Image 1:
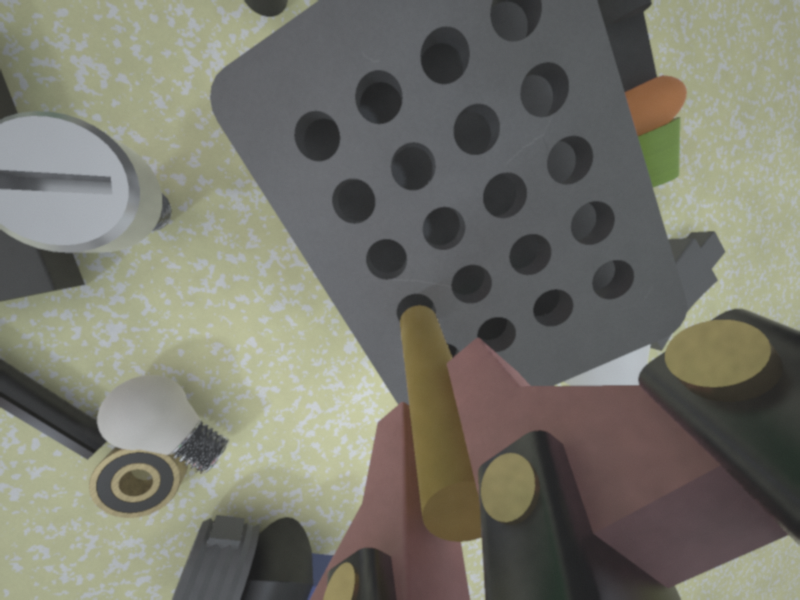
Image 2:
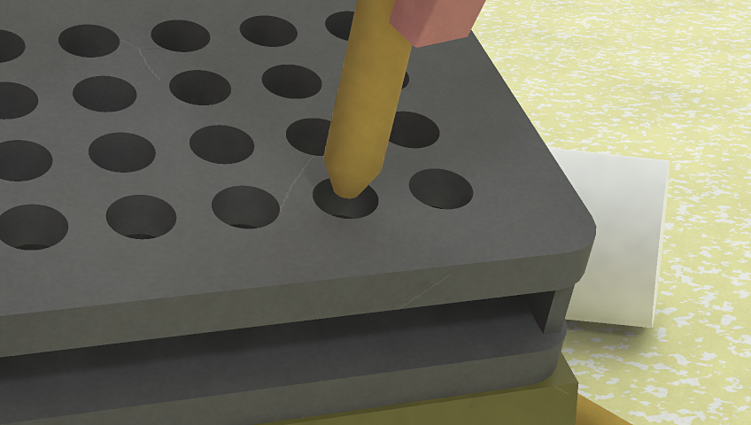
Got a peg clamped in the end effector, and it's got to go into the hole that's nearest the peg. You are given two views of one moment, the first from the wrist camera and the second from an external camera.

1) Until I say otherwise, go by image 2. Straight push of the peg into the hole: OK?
No. Swing the peg's back end 3° to the left and 3° toward the viewer, pivoting on its tip. Then guide it straight in.
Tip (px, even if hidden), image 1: (416, 313)
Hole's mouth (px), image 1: (416, 312)
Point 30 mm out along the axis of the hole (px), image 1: (424, 380)
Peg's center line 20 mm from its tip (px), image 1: (427, 358)
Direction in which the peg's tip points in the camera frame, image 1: [-0.04, -0.35, 0.94]
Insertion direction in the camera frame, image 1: [0.01, -0.30, 0.95]
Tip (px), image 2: (346, 190)
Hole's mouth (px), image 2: (345, 197)
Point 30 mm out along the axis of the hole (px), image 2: (373, 19)
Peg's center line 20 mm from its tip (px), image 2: (373, 72)
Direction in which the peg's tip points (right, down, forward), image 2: [-0.20, 0.79, 0.58]
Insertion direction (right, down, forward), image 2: [-0.13, 0.77, 0.62]
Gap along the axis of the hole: 1.3 mm
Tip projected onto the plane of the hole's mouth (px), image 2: (345, 197)
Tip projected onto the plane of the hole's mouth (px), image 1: (416, 312)

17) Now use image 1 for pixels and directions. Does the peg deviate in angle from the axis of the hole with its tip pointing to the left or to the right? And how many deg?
Left, 3°
